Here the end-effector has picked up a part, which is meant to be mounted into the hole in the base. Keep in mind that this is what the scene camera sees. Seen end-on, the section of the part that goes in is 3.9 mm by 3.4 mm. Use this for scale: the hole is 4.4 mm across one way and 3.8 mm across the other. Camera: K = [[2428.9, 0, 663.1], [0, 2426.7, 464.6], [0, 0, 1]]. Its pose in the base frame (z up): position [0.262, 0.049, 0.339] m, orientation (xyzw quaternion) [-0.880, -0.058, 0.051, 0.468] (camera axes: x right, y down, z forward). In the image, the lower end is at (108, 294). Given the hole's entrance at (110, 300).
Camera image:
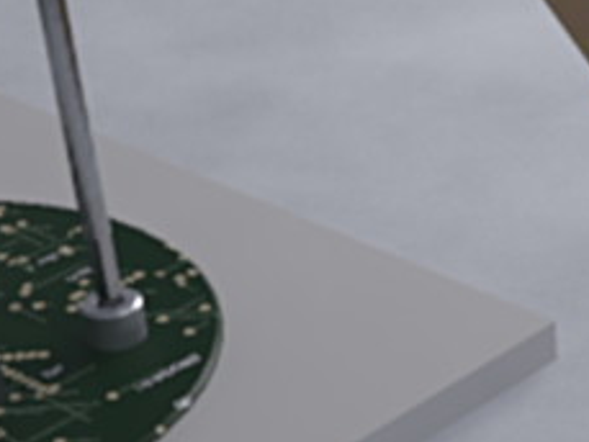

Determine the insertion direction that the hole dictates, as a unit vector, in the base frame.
[0.00, 0.00, -1.00]

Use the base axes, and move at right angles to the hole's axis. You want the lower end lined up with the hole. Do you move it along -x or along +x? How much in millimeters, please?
0.0 mm

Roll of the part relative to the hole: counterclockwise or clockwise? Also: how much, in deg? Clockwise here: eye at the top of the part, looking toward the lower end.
Hard to tell from this view: somewhere between 5° clockwise and 38° counterclockwise. A closer look or another angle would help.

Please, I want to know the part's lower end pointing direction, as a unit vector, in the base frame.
[0.01, 0.00, -1.00]

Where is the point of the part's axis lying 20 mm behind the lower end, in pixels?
(84, 168)

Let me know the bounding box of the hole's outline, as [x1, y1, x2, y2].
[95, 293, 124, 308]

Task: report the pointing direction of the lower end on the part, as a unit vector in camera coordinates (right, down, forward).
[0.04, 0.83, 0.56]

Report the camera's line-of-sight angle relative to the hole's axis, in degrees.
61

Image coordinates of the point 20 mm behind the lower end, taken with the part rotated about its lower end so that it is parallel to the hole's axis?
(85, 168)

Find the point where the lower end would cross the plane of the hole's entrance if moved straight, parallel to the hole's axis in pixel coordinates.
(109, 301)
